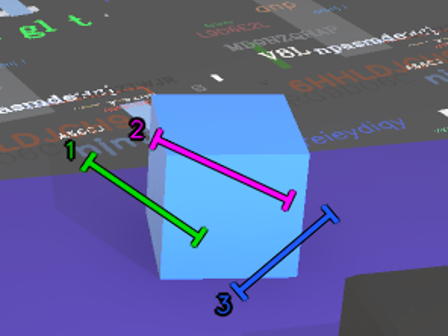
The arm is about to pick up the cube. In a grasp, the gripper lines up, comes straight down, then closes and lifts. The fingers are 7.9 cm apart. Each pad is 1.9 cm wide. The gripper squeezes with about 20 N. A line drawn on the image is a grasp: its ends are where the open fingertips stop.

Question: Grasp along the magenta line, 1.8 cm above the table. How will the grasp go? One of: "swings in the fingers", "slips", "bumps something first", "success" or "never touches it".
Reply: bumps something first
